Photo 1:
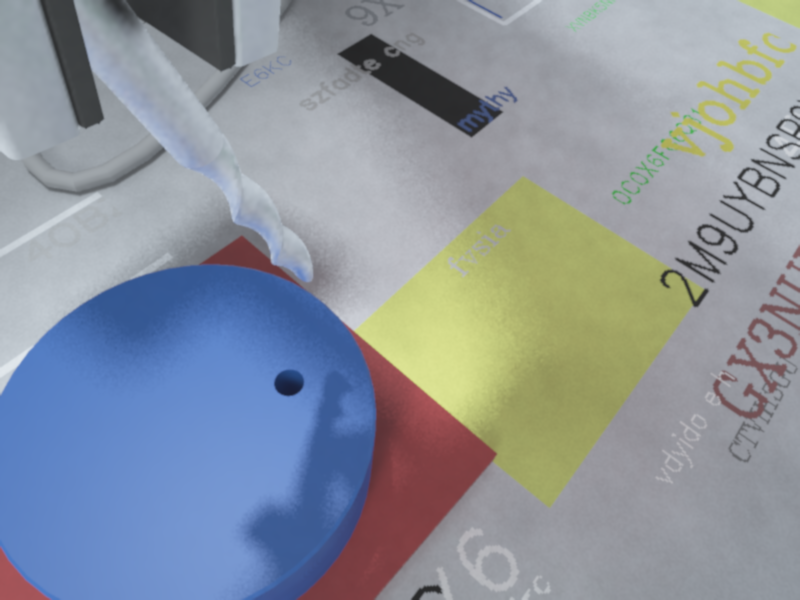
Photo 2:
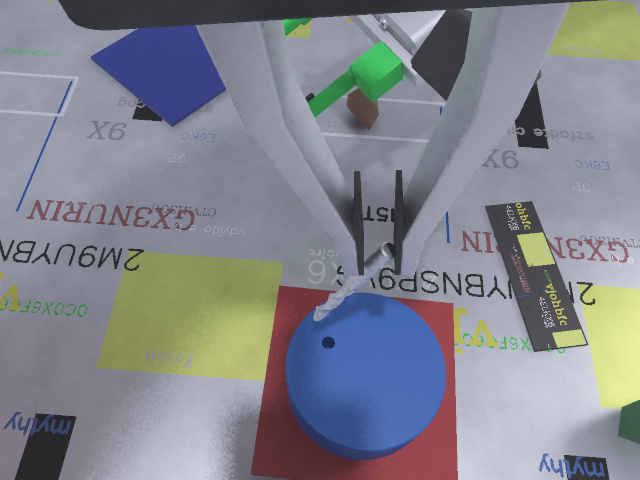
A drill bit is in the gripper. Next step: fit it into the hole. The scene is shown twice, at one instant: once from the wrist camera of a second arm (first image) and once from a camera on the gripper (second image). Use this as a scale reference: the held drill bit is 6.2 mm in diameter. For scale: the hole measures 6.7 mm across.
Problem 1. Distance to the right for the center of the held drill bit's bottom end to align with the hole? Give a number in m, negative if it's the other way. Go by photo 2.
+0.0066
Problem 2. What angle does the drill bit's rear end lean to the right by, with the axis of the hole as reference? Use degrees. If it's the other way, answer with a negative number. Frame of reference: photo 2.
+20
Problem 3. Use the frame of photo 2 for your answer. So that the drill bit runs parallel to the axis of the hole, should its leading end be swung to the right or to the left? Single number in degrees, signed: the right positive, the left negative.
+20
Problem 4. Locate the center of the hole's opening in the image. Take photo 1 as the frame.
(289, 382)
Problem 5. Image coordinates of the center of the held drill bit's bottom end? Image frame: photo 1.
(301, 269)
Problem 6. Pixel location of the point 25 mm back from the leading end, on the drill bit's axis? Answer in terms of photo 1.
(246, 203)
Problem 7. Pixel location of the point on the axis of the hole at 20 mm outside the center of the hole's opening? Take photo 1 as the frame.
(281, 338)
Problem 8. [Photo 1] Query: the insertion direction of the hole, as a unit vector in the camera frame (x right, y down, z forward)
[-0.07, 0.54, 0.84]
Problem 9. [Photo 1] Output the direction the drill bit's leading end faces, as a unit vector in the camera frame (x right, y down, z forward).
[0.15, 0.31, 0.94]
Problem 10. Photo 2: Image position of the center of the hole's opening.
(328, 342)
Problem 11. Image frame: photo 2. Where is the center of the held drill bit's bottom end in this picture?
(316, 315)
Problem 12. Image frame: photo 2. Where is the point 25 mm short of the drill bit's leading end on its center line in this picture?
(338, 295)
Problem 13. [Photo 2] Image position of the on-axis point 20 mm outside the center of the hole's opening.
(329, 329)
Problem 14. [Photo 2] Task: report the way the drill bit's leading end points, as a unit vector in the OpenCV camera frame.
[-0.36, 0.44, 0.82]
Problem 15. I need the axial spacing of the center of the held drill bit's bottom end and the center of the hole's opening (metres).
0.0365
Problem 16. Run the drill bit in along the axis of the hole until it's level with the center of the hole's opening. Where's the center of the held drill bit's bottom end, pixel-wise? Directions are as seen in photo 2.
(315, 341)
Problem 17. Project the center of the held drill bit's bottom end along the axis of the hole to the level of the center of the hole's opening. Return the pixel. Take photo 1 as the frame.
(311, 363)
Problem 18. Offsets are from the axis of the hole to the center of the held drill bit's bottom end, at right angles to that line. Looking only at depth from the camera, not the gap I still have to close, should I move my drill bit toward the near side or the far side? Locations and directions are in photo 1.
Toward the near side.
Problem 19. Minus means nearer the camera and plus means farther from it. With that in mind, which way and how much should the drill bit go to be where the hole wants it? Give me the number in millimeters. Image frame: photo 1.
-3.8 mm
